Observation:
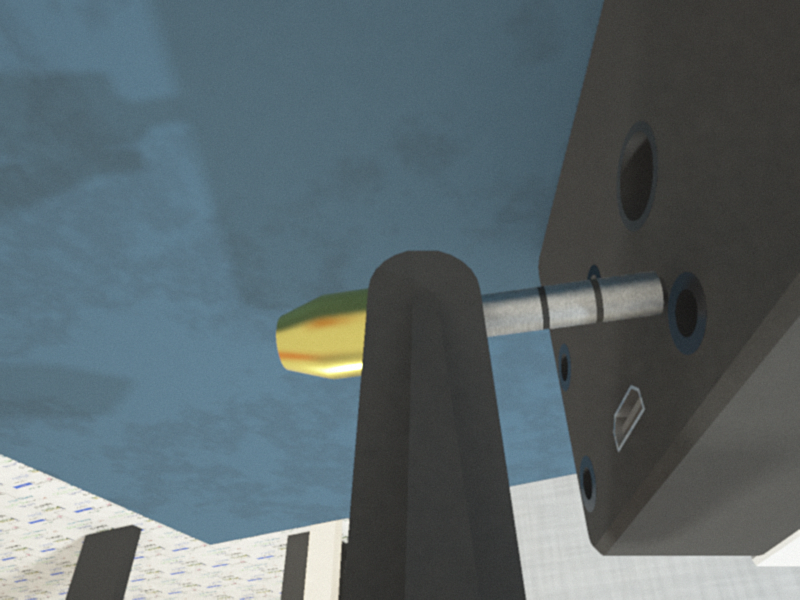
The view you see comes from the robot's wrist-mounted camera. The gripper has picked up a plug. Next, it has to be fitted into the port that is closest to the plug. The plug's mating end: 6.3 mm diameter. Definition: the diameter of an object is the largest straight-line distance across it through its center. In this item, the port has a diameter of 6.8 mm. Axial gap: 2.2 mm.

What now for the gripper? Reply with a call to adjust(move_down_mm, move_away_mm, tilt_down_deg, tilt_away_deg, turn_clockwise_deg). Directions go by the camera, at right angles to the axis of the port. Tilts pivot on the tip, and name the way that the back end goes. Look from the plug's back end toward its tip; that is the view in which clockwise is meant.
adjust(3.0, -2.4, -8, -8, 0)
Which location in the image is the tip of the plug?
[663, 291]
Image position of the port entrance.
[686, 313]
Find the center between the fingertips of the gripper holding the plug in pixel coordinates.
[420, 303]
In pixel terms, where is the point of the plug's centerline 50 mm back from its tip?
[325, 337]
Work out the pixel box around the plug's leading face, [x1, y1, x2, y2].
[658, 276, 668, 307]
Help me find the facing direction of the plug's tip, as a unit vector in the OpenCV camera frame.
[0.98, -0.14, -0.13]
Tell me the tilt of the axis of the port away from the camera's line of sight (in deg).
65 degrees
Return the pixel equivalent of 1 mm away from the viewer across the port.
3.3
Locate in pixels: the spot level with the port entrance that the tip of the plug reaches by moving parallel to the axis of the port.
[678, 291]
